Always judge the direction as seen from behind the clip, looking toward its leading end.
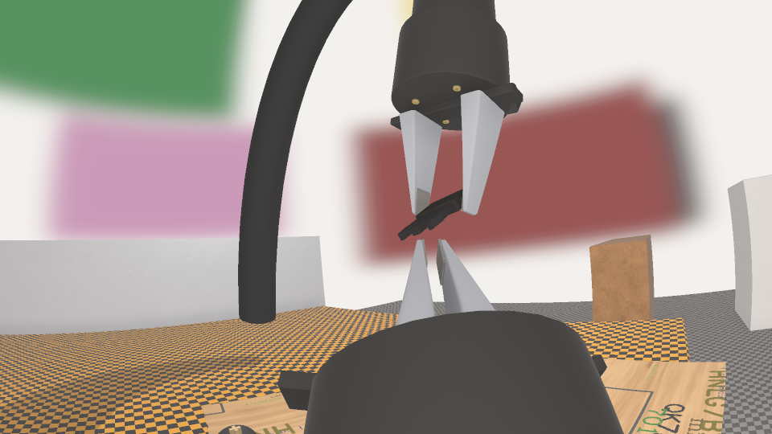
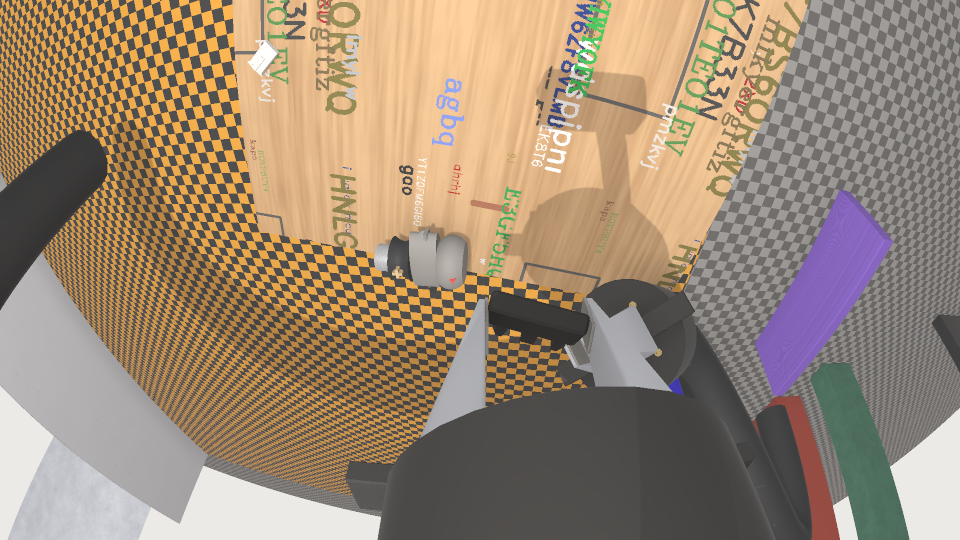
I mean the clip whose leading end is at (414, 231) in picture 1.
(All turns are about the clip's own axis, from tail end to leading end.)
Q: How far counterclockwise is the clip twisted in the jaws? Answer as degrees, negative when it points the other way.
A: -16
